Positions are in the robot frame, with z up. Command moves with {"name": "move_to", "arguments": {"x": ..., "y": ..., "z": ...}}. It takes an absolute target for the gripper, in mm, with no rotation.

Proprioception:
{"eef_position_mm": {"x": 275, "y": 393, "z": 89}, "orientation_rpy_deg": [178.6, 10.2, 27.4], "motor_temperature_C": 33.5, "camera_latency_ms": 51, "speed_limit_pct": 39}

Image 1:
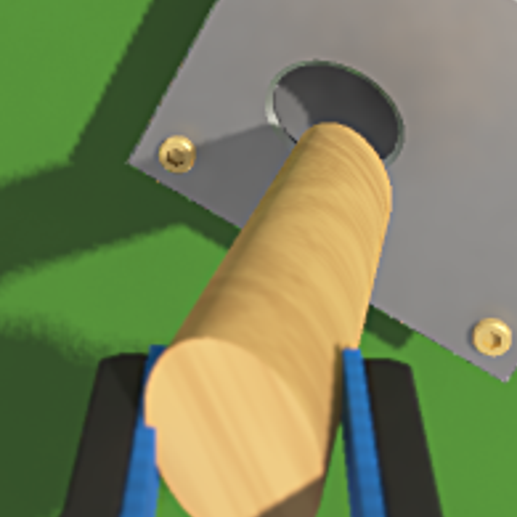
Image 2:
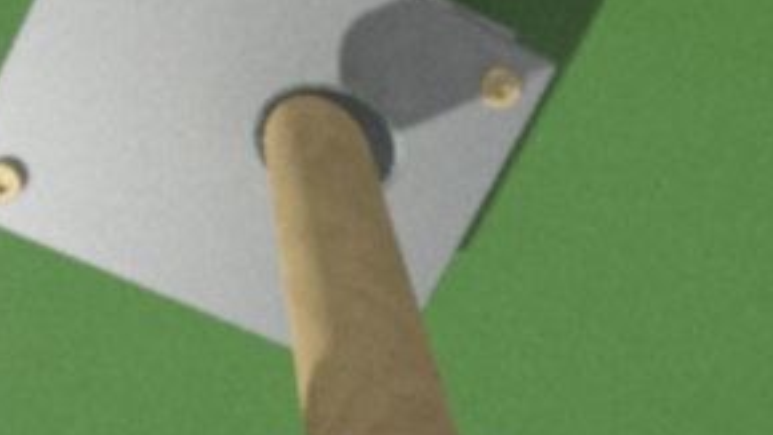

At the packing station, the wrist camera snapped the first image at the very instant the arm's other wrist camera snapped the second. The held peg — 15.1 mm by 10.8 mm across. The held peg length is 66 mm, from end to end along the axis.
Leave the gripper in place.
{"name": "move_to", "arguments": {"x": 275, "y": 393, "z": 89}}
